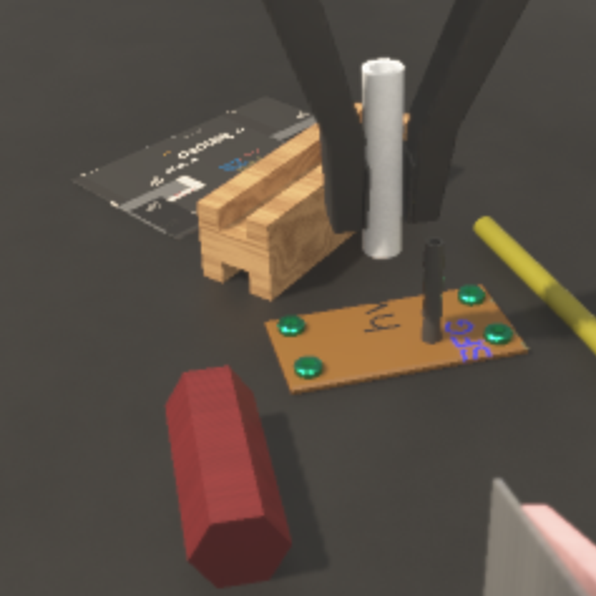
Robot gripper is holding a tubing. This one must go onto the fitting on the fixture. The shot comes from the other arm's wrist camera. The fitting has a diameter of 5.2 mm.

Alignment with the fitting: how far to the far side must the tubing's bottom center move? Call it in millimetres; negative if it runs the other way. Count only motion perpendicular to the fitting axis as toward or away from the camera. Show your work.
Bottom at [381, 249], fitting at [434, 241]
Gap along the axis ≈ 2.0 mm
Pushed straight on, it lands at [381, 256]
Its miss has a component of 16.0 px to the near side
Scale that way ≈ 2.32 px/mm
Offset = 16.0 / 2.32 = 6.9 mm
Answer: 6.9

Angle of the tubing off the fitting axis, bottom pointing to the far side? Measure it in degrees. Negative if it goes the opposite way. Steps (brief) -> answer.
Bottom at [381, 249]
30 mm back along its center line: [382, 128]
If it were straight, that would be at [382, 128]
The difference has a component of 0.0 px to the near side
At about 2.07 px/mm, that's 0.0 / 2.07 = 0.0 mm
Its back end leans asin(0.0 / 30) = 0° that way
Answer: 0
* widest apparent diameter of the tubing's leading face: 38 px
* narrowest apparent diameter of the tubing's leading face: 20 px
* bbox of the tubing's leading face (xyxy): [362, 239, 401, 259]
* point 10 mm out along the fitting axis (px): [435, 203]
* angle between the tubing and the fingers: 11°
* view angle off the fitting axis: 59°
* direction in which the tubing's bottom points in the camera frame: [0.07, 0.85, 0.52]
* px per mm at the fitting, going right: 4.4
